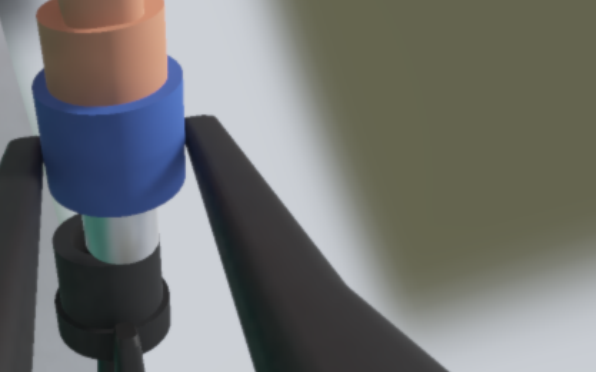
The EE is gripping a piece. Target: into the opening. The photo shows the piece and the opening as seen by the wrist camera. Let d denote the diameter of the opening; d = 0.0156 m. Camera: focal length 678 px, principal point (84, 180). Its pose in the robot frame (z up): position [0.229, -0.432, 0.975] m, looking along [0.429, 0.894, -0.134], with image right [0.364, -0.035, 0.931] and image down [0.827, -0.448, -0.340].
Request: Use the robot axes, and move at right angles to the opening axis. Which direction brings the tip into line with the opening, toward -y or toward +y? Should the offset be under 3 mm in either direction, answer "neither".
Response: +y
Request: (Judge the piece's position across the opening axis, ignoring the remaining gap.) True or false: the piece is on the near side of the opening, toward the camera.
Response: True
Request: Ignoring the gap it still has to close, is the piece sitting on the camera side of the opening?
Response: Yes
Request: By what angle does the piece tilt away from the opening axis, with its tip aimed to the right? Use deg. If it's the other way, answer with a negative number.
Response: 1
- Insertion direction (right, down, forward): [0.10, 0.88, 0.47]
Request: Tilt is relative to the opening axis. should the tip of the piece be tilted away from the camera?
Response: no
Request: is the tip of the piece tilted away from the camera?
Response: yes
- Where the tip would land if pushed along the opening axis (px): (125, 272)
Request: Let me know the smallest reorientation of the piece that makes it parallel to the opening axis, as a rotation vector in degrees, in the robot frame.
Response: [-2, 1, -6]
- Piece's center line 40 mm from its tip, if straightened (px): (104, 38)
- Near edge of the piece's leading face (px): (125, 264)
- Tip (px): (122, 240)
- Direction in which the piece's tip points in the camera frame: [0.11, 0.82, 0.56]
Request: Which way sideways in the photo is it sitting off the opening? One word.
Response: right
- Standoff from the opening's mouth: 7.5 mm
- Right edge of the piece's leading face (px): (157, 237)
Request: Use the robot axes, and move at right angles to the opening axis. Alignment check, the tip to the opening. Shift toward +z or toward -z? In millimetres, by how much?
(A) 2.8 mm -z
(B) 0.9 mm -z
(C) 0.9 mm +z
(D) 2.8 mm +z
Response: A
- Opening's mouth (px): (105, 234)
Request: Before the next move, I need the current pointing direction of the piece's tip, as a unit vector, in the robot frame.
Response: [0.96, 0.13, -0.25]
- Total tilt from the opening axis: 6°
